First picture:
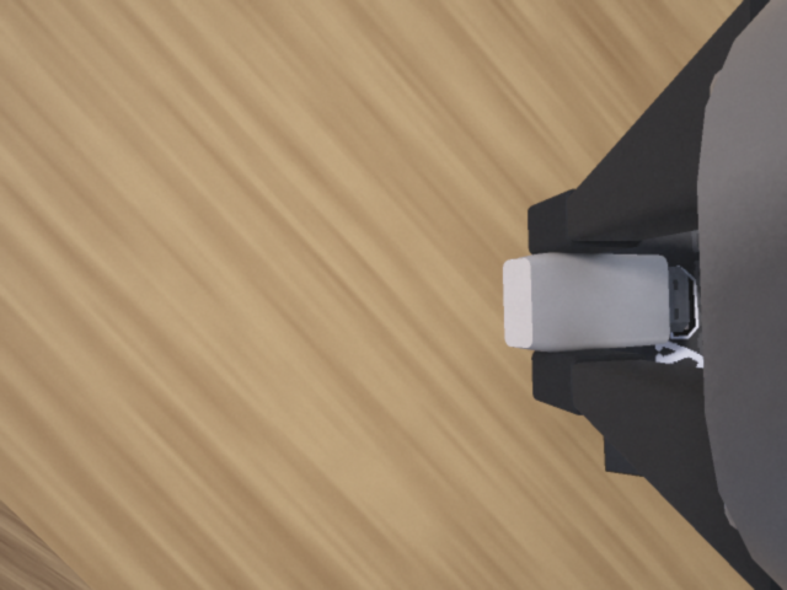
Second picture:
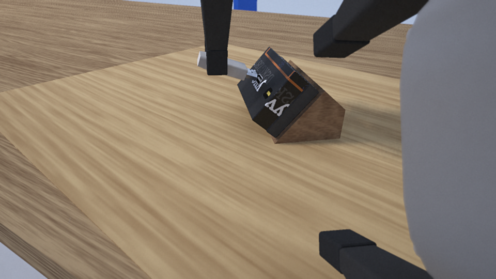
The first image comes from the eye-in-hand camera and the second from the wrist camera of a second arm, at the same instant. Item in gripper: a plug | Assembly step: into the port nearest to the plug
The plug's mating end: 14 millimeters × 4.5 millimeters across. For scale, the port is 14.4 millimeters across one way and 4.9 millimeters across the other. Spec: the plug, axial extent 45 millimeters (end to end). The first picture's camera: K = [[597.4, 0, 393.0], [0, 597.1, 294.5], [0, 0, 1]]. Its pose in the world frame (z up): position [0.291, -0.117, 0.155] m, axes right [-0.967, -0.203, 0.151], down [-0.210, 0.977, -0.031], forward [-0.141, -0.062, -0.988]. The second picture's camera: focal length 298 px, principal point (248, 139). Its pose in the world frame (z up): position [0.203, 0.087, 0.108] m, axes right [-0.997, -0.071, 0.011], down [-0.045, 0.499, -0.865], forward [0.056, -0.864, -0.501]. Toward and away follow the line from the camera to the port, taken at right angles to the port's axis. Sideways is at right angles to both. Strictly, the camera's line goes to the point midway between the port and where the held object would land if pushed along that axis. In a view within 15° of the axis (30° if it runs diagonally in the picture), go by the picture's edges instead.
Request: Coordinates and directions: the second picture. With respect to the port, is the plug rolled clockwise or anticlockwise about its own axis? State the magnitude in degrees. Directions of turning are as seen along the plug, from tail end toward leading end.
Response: 1° clockwise

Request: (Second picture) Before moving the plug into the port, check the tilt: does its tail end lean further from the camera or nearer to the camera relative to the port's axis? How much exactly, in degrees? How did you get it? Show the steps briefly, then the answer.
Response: If it were straight, the plug would be seen about 70° from end-on
It's seen about 74° from end-on
Its tail end leans 74 - 70 = 4° further from the camera, so its leading end points nearer to the camera
=> 4° further

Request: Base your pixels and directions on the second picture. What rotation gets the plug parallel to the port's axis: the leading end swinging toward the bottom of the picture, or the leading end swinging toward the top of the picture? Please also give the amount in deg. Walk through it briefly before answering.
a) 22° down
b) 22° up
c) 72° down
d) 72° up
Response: Leading end at (255, 75)
30 mm back along its center line: (218, 64)
If it were straight, that would be at (225, 50)
The difference has a component of 15.4 px toward the bottom of the picture
At about 1.38 px/mm, that's 15.4 / 1.38 = 11.2 mm
Its tail end leans asin(11.2 / 30) = 22° that way, so its leading end points toward the top of the picture
=> a

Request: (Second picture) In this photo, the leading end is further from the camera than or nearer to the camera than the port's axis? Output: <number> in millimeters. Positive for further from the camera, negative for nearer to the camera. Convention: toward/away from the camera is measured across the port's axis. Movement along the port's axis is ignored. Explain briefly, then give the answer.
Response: The second picture: leading end at (255, 75), port at (258, 78)
The first picture: leading end at (680, 299), port at (683, 304)
Let g be the gap along the axis, d the offset away from the second picture's camera, and s the offset downward in the second picture
s ≈ -0.6 mm
In the second picture it looks 3.7 mm out along the axis: 0.93 g + 0.36 d = 3.7
In the first picture it looks -1.1 mm across the axis (down is positive): -1.0 d + 0.08 s = -1.1
Solving: g = 3.6 mm, d = 1.1 mm
=> 1.1
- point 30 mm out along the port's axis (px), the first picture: (636, 307)
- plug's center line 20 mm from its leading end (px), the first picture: (614, 300)
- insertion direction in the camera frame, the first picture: [0.65, -0.01, 0.76]
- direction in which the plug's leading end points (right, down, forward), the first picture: [0.89, -0.01, 0.46]
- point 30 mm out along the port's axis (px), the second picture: (228, 54)
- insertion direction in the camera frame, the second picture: [0.74, 0.50, 0.45]
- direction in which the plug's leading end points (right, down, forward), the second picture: [0.93, 0.21, 0.30]
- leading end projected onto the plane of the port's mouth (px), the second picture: (258, 77)
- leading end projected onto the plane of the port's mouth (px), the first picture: (684, 299)
